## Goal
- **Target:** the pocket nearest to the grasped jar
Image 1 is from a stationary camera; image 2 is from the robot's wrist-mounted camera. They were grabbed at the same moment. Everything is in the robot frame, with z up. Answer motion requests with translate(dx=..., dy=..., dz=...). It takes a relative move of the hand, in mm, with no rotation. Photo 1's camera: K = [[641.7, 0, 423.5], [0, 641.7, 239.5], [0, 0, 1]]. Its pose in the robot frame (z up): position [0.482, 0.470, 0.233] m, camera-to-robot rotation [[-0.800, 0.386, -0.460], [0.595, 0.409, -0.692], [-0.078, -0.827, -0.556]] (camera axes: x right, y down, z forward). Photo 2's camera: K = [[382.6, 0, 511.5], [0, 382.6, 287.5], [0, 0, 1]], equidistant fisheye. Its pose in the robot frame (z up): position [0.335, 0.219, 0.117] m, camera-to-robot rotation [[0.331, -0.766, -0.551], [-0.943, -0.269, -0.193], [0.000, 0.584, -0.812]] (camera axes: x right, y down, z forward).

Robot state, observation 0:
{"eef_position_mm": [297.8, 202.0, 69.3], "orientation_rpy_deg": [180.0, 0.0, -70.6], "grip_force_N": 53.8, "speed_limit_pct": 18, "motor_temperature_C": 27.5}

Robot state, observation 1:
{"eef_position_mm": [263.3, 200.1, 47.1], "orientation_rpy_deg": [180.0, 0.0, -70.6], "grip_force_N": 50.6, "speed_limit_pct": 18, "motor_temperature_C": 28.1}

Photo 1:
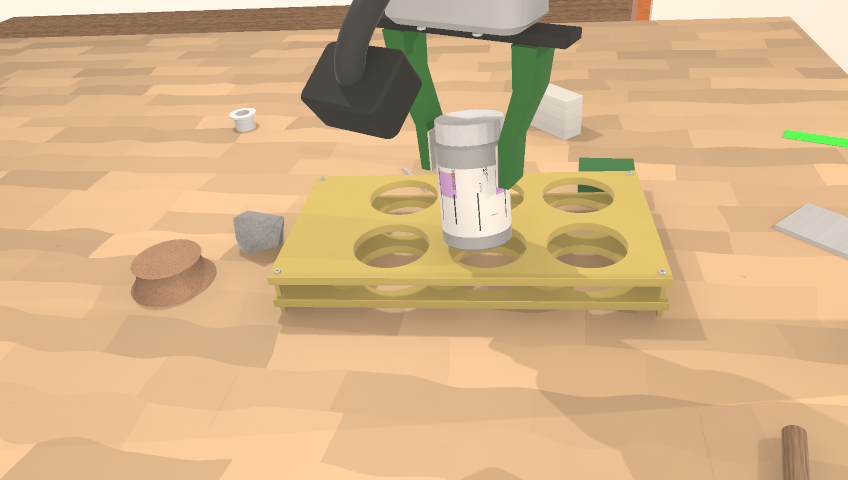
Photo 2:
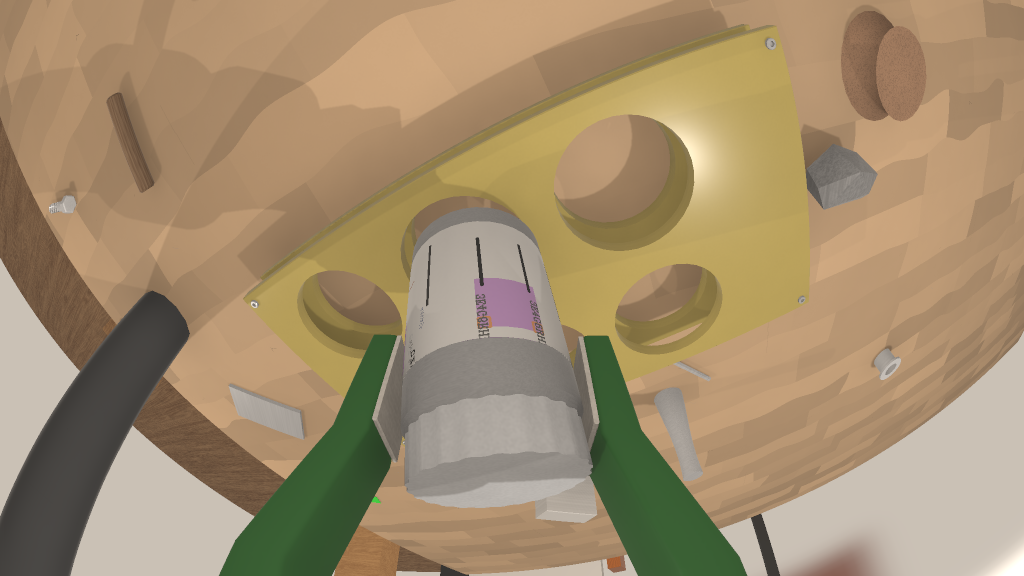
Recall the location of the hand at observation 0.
[297.8, 202.0, 69.3]
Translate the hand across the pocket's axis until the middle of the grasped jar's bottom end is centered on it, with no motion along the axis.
translate(dx=-5.8, dy=2.1, dz=0.0)
